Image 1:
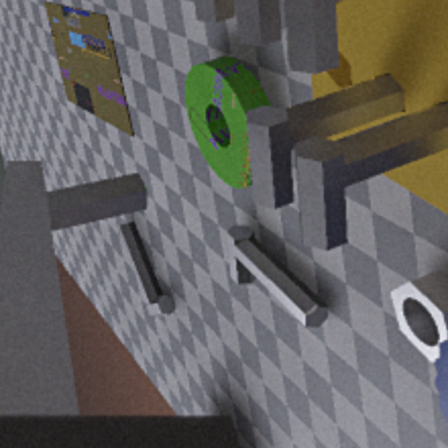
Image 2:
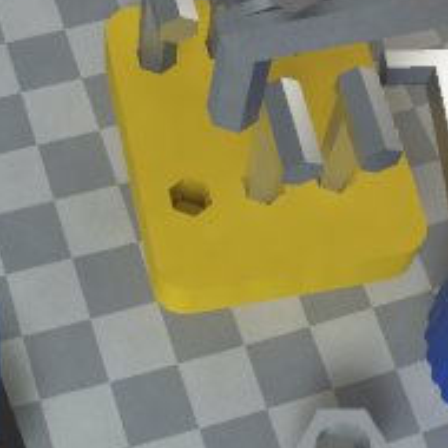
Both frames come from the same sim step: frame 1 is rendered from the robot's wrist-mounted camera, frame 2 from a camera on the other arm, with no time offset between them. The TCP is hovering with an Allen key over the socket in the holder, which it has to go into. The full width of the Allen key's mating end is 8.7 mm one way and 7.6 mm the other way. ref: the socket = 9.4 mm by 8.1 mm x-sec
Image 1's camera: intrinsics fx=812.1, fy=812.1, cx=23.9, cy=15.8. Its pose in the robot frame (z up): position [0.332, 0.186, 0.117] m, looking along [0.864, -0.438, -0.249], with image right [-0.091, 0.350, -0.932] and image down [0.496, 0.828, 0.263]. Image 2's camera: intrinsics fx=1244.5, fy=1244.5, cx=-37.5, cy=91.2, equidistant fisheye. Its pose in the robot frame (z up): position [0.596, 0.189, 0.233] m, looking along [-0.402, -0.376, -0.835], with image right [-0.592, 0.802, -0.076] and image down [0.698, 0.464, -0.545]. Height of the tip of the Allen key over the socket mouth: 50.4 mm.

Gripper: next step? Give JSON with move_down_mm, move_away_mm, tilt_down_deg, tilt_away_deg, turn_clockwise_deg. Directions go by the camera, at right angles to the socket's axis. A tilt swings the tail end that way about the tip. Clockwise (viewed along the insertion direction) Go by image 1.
{"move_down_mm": -10.5, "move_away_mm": -6.8, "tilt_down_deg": 6, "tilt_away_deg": 10, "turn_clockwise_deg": 0}
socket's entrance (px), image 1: (338, 69)
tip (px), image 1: (139, 191)
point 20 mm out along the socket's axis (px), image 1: (260, 95)
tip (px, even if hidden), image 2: (231, 115)
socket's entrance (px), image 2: (190, 196)
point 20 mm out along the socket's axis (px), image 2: (199, 145)
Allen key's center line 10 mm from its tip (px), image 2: (240, 71)
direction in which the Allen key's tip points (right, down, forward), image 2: [0.01, 0.70, 0.71]
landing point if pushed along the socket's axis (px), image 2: (203, 251)
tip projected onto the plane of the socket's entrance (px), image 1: (341, 119)

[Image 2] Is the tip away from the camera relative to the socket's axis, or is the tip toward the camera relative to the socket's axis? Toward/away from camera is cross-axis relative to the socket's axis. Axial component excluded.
toward

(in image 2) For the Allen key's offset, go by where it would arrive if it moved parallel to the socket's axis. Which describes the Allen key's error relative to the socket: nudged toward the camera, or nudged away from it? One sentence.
It's nudged toward the camera.
